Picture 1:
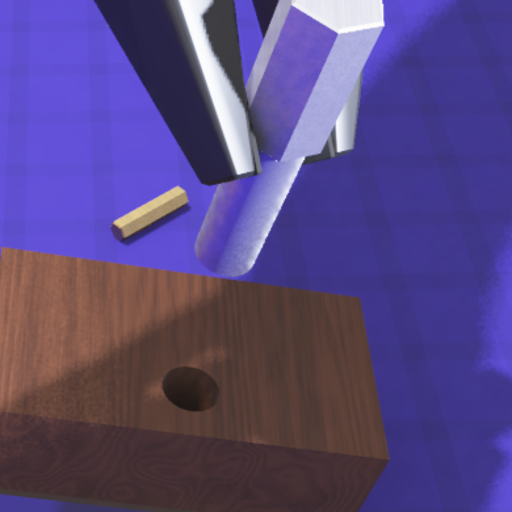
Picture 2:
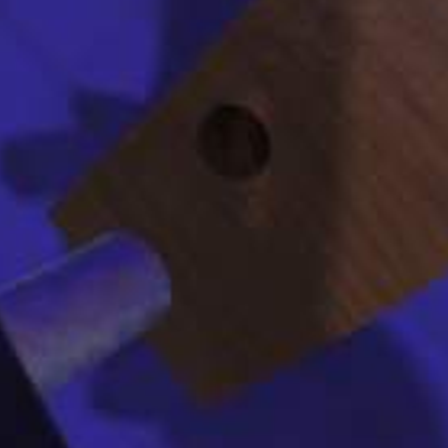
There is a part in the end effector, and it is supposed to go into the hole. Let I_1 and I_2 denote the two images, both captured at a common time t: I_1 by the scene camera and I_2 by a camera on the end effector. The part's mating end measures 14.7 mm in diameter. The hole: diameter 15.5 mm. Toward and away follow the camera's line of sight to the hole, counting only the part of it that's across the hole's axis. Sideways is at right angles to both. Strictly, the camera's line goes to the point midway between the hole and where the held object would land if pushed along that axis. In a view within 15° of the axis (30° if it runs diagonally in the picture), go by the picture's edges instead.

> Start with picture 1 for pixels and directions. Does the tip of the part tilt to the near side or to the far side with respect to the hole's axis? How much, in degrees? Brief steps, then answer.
Tip at (222,256)
50 mm back along its center line: (291,99)
If it were straight, that would be at (284,77)
The difference has a component of 16.5 px to the near side
At about 2.72 px/mm, that's 16.5 / 2.72 = 6.1 mm
Its tail end leans asin(6.1 / 50) = 7° that way, so its tip points to the far side
=> 7° to the far side
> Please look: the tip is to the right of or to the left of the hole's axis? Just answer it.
left
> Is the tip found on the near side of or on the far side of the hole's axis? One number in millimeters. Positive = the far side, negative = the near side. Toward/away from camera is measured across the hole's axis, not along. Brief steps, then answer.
Picture 1: tip at (222,256), hole at (190,388)
Picture 2: tip at (137,274), hole at (233,142)
Let g be the gap along the axis, d the offset away from picture 1's camera, and s the offset to the right in picture 1
s ≈ -3.5 mm
In picture 1 it looks 31.9 mm out along the axis: 0.68 g + 0.73 d + 0.01 s = 31.9
In picture 2 it looks 5.1 mm across the axis (down is positive): 0.95 d - 0.3 s = 5.1
Solving: g = 42.4 mm, d = 4.3 mm
=> 4.3
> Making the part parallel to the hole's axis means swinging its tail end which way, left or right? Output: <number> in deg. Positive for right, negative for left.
-3
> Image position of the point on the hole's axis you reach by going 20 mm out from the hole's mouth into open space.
(209,336)
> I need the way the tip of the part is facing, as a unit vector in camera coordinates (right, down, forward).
[-0.19, 0.53, 0.83]
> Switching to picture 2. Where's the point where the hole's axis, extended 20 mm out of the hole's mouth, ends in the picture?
(181,189)
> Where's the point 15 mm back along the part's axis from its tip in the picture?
(64,318)
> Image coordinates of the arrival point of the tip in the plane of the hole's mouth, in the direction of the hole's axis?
(257,156)
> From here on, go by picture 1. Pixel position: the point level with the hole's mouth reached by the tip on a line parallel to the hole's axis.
(182,373)
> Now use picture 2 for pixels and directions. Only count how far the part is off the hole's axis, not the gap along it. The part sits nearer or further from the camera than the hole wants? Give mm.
Nearer, 1.9 mm.
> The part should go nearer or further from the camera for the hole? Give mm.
Further, 1.9 mm.
